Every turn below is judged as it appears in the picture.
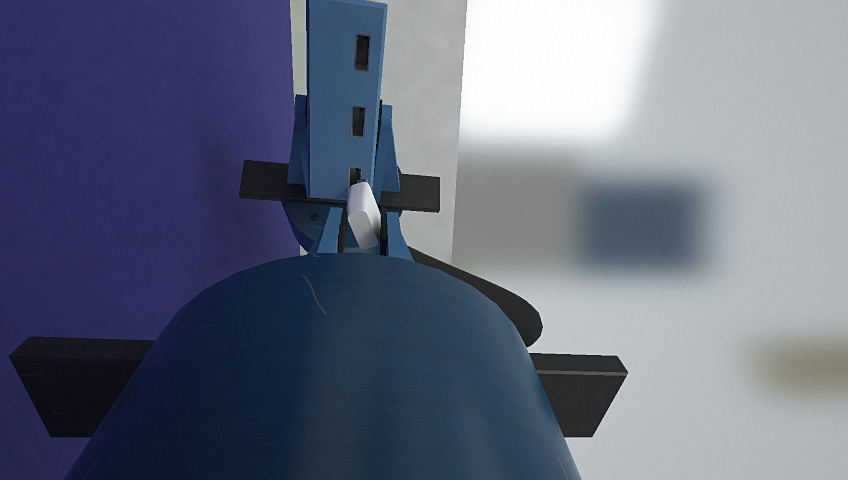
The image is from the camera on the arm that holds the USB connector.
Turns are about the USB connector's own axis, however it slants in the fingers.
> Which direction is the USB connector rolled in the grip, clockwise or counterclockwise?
Counterclockwise

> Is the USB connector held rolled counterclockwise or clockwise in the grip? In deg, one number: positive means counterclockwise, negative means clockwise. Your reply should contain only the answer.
23
